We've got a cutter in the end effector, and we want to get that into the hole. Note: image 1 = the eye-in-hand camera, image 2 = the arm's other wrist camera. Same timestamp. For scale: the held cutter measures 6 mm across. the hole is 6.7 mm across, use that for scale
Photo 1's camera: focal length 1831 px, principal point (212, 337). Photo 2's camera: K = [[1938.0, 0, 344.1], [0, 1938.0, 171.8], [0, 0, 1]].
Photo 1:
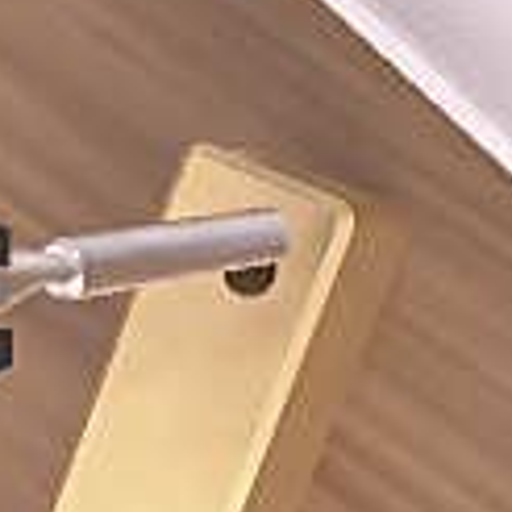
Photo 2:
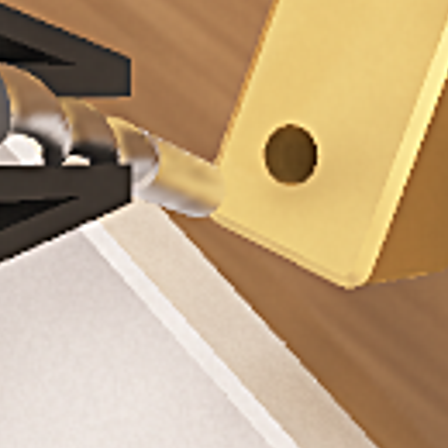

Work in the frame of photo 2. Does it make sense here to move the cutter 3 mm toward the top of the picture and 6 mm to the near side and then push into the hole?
Not yet. Tilt the cutter's rear end 6 deg toward the bottom of the picture and 19 deg to the far side, pivoting on its leading end. Then make that move, and guide it straight in.
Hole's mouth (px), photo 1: (249, 268)
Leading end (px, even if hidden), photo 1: (271, 234)
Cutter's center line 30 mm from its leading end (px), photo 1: (70, 267)
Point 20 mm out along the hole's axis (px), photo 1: (178, 266)
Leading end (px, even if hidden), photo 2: (199, 189)
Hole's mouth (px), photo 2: (290, 155)
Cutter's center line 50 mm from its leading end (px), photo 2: (71, 135)
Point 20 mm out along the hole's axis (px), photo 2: (195, 158)
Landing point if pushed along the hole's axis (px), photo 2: (242, 186)
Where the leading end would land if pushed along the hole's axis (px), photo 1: (300, 236)
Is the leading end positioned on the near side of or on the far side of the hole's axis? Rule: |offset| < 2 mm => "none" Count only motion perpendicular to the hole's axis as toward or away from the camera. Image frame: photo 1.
Near side
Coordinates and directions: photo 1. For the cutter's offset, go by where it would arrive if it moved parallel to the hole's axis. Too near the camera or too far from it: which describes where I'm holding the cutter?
Too near the camera.
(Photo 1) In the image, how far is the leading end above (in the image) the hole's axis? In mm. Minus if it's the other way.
4
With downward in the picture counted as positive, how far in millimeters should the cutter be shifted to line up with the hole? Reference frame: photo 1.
+4 mm
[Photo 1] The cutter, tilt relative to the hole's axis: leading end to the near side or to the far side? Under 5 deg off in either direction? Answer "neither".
Near side
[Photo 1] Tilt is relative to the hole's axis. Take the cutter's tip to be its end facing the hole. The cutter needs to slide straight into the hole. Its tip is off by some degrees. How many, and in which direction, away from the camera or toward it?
19 degrees, toward the camera.
